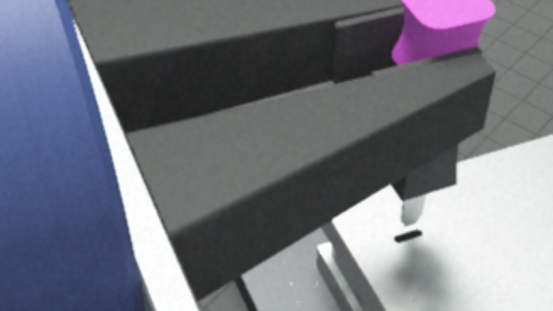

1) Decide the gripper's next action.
It's lined up and straight, so guide it straight in.
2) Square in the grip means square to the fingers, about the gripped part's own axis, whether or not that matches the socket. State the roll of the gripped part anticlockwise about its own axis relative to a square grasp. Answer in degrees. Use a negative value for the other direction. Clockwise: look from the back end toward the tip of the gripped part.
0
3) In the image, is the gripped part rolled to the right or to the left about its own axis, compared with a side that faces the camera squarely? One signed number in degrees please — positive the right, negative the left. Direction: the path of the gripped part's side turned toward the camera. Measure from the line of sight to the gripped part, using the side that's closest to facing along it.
35
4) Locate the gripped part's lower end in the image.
[409, 225]
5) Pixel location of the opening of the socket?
[408, 235]
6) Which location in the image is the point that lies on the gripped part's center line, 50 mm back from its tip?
[437, 56]
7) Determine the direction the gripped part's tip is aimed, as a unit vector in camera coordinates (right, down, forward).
[-0.06, 0.73, 0.68]
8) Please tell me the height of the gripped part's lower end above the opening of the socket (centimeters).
0.38 cm
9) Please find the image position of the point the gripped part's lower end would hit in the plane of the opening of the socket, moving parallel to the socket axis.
[408, 235]
